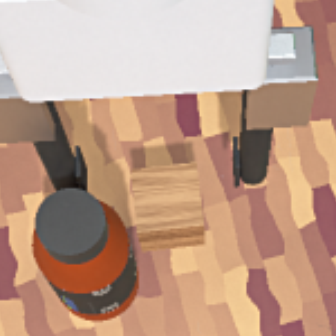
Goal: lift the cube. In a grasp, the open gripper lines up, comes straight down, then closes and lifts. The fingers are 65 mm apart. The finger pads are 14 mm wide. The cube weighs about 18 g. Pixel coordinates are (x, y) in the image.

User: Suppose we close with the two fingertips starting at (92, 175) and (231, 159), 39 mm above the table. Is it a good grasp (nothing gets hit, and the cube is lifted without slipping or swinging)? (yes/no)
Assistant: no
